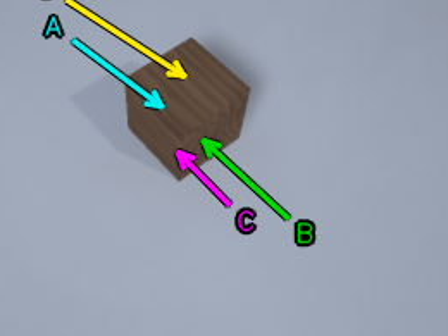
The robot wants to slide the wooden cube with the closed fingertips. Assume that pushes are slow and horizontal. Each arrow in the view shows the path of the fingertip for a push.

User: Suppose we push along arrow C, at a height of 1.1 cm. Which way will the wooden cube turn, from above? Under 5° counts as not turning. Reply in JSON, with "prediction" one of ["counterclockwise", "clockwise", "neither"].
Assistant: {"prediction": "clockwise"}
